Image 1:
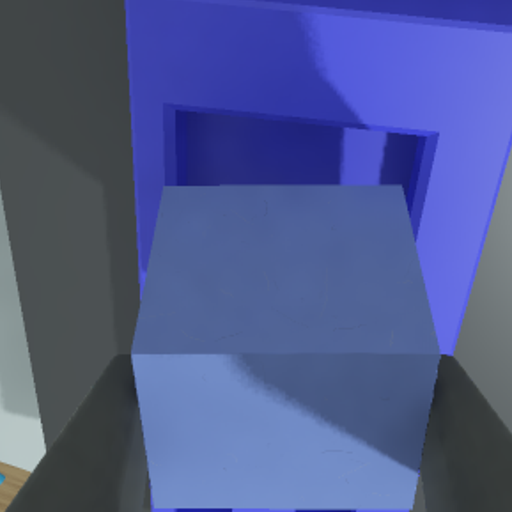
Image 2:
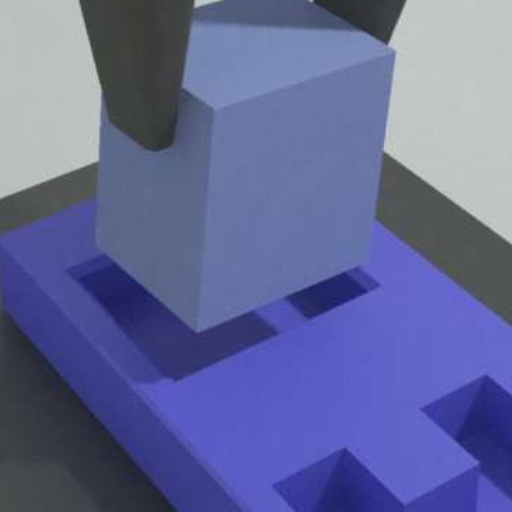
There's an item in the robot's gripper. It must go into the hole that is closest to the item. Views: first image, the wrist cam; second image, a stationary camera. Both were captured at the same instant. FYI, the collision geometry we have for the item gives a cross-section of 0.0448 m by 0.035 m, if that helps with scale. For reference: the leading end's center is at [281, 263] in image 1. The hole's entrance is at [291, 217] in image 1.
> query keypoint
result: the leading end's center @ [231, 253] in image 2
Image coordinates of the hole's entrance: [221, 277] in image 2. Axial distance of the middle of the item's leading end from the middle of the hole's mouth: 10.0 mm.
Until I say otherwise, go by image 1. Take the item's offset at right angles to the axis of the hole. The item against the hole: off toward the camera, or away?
away
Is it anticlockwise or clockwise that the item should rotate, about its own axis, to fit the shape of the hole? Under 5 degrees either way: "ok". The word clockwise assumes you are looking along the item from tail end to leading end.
ok
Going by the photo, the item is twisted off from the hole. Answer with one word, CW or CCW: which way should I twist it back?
CW
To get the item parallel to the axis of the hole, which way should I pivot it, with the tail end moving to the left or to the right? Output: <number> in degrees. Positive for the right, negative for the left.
-5.8
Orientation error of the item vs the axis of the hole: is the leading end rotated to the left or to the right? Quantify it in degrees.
5.8 degrees left
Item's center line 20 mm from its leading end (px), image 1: [282, 324]
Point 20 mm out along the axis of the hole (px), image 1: [282, 271]
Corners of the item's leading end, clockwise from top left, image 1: [163, 185], [402, 185], [384, 332], [177, 331]
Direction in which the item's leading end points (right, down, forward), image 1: [0.01, -0.69, 0.73]
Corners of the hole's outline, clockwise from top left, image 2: [76, 271], [261, 194], [369, 284], [174, 374]
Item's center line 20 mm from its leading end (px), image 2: [238, 171]
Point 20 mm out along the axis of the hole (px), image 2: [220, 201]
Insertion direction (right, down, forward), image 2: [0.03, 0.87, 0.48]
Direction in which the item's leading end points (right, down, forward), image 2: [-0.05, 0.90, 0.43]
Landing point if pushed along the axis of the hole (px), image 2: [232, 291]
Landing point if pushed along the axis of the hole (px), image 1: [286, 237]
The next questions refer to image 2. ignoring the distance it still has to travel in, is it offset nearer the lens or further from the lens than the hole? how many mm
nearer the lens, 4.5 mm
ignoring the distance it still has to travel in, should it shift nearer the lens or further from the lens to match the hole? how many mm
further from the lens, 4.5 mm
